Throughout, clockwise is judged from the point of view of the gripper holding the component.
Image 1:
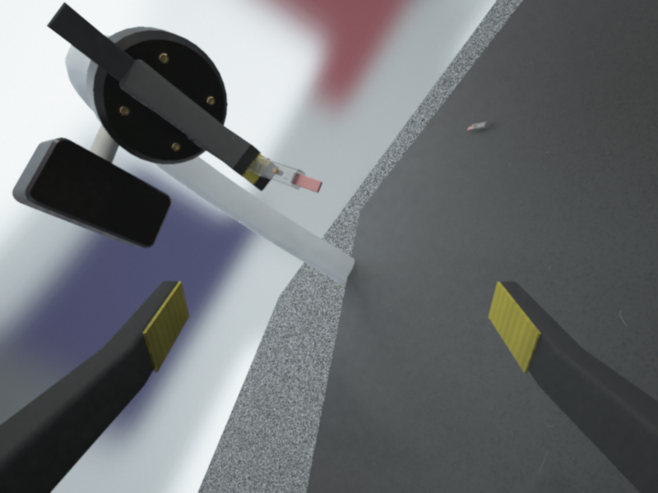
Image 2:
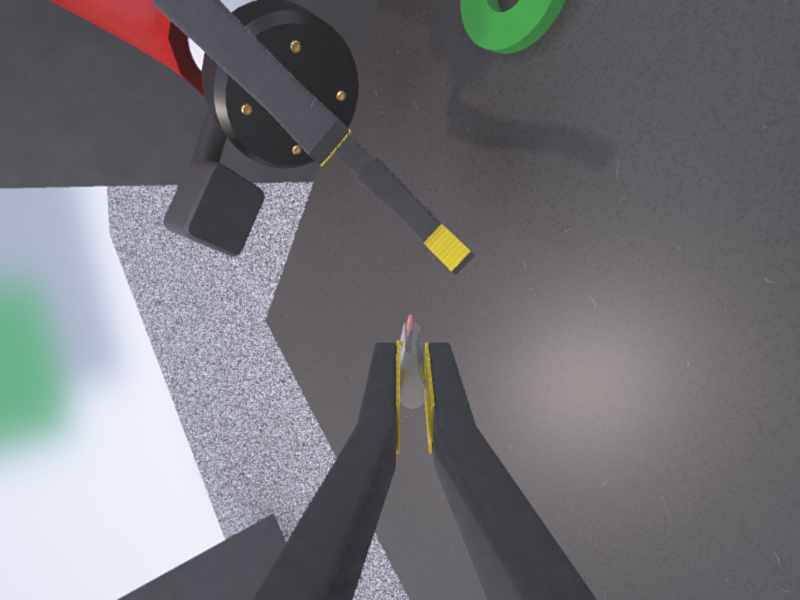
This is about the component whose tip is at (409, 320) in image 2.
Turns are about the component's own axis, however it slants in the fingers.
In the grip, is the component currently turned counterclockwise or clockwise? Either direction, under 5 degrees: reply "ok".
clockwise
